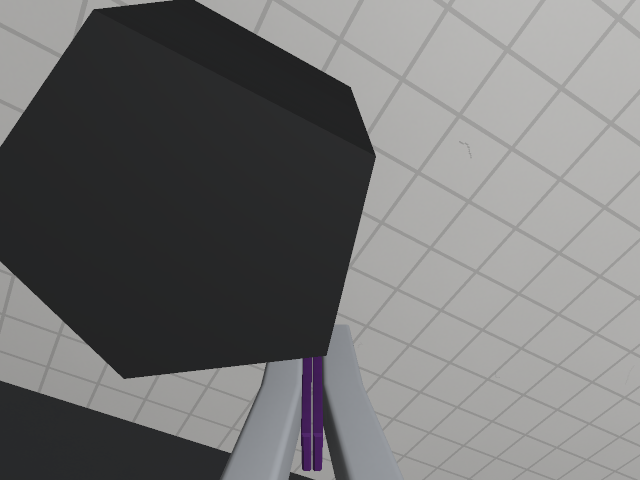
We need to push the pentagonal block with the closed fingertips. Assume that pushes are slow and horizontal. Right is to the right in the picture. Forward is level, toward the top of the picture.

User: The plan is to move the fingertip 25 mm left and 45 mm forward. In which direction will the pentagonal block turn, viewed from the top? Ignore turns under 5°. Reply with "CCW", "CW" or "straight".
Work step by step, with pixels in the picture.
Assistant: The push goes from (312, 344) to (185, 179).
In the picture, it goes mostly up.
The center of mass is at (210, 186). Projected to the push's height, it's at (225, 157).
The push's line passes left of the center of mass.
Pushing up, left of the center of mass, turns it clockwise.
Answer: CW
